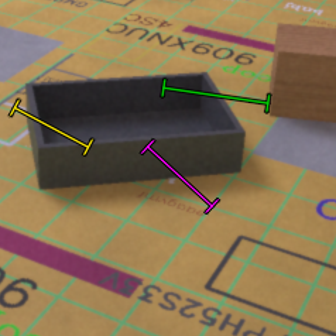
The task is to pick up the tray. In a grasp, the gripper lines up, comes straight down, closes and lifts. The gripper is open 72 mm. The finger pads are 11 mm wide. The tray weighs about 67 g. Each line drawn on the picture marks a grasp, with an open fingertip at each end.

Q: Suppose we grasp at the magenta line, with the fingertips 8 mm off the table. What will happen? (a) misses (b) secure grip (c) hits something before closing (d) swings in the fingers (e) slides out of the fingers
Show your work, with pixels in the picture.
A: Open fingertips: [147, 146] and [212, 206]
Way in: clear.
The fingers overlap it by 21 mm from their tips.
Width at the pads: 7 mm
Once gripped, the pads press on it head-on.
Weight: about 67 g
Center of mass: [129, 132], 43 mm horizontally from the middle of where it's gripped
The pads can hold that.
Answer: b
